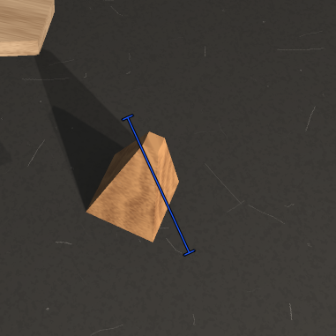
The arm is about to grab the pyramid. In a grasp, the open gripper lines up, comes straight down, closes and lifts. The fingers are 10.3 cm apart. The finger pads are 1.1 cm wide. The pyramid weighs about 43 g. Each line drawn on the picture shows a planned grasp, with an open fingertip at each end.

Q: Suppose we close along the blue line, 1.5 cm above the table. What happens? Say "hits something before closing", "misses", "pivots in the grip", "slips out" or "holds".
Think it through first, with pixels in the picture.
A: Open fingertips: (127, 117) and (189, 252)
Way in: clear.
The fingers overlap it by 5.2 cm from their tips.
They meet a corner or a slope.
That's too steep for friction to hold.
Answer: slips out
